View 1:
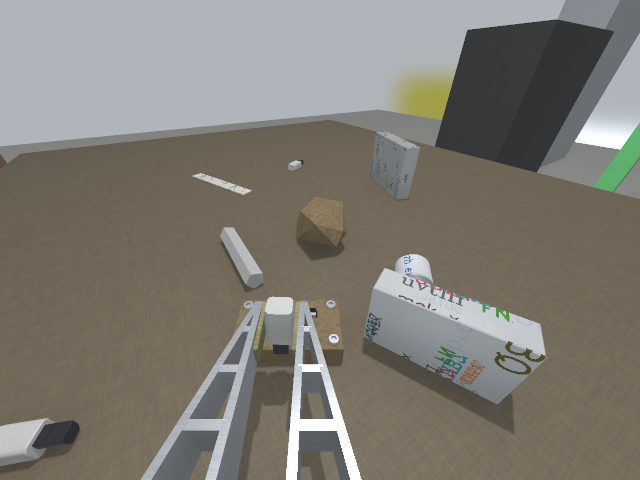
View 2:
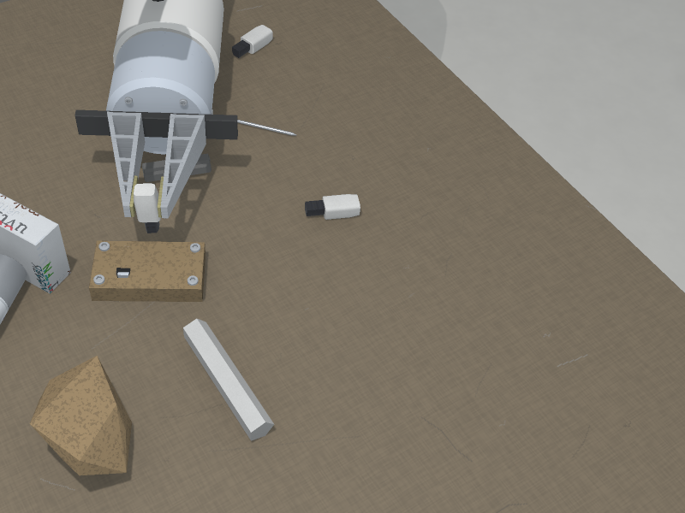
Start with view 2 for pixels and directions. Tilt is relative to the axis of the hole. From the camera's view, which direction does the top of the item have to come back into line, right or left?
Right

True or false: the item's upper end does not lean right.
true

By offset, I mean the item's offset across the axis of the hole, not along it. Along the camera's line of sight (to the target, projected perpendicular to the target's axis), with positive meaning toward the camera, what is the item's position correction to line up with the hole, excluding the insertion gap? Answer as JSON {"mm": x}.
{"mm": 24.7}

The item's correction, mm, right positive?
-21.5 mm

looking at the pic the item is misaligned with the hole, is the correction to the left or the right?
to the left

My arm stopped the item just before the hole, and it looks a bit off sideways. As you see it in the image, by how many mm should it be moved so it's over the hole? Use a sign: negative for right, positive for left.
+21.5 mm
